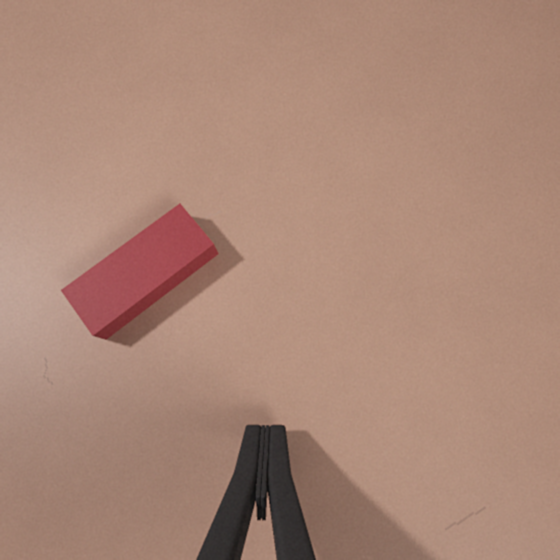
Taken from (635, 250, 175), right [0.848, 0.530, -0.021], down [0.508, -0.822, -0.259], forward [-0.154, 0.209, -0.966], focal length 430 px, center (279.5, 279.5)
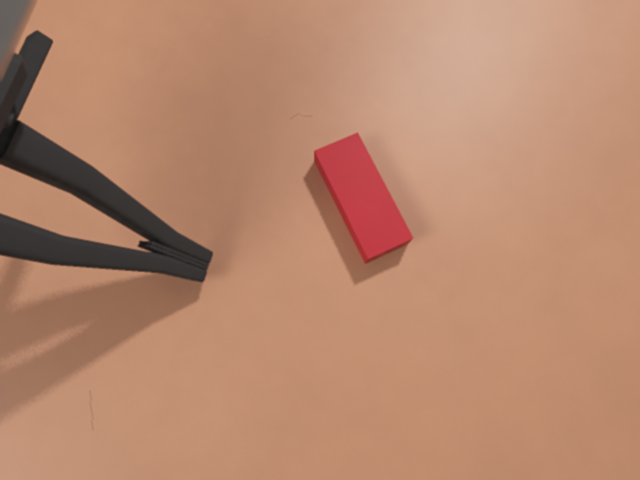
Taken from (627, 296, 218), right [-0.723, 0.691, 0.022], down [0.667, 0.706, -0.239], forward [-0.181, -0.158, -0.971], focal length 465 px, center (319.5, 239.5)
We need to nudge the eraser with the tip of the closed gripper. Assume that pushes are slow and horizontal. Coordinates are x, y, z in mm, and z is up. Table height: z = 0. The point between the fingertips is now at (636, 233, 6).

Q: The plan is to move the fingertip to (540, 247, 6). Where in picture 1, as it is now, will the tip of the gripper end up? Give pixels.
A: (89, 273)

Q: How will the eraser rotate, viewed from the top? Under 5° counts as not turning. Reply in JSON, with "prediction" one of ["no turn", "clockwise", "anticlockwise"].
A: {"prediction": "clockwise"}

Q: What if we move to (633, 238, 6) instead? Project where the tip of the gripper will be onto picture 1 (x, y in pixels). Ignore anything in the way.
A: (267, 419)
